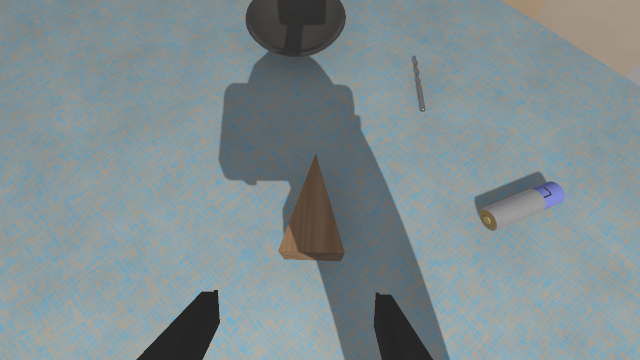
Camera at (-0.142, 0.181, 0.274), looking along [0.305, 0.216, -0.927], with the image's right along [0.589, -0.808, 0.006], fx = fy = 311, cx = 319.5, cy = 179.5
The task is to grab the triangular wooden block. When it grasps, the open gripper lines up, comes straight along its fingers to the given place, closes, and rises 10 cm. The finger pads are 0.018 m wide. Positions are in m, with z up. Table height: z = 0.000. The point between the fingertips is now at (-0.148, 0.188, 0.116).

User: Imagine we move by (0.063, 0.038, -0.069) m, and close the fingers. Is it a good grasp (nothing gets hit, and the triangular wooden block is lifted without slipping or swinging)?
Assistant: Yes

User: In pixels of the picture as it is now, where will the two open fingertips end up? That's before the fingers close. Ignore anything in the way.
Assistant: (265, 202) and (360, 204)

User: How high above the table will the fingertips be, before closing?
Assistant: 0.047 m

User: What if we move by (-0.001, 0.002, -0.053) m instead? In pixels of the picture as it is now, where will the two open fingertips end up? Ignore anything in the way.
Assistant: (240, 305) and (356, 307)

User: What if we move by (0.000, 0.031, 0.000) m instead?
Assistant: (172, 266) and (320, 268)
